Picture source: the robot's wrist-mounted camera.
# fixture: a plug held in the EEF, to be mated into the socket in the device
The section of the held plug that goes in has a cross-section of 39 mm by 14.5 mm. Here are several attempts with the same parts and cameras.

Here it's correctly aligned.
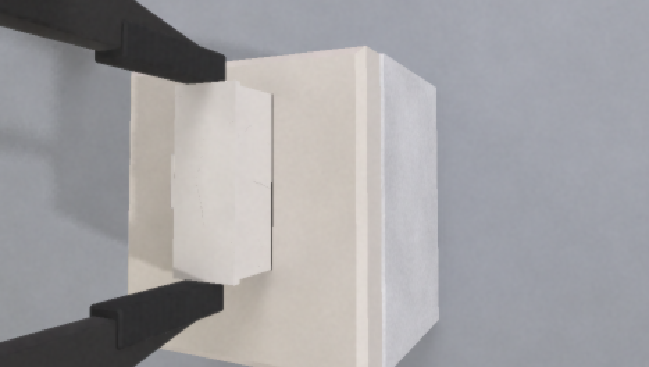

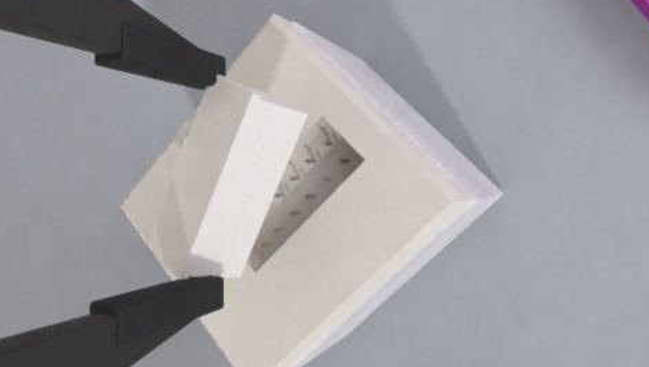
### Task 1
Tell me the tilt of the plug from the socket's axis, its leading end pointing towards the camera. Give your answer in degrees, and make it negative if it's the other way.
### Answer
19
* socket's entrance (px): (287, 196)
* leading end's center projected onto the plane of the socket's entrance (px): (279, 183)

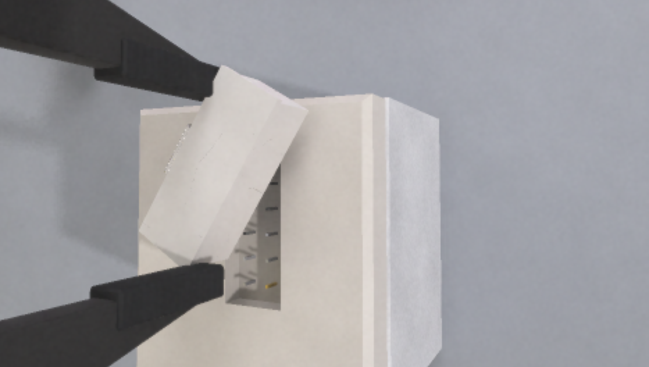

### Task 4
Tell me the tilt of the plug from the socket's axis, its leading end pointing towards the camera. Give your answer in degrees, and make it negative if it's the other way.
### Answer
0
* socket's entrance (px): (252, 222)
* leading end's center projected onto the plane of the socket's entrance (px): (252, 170)
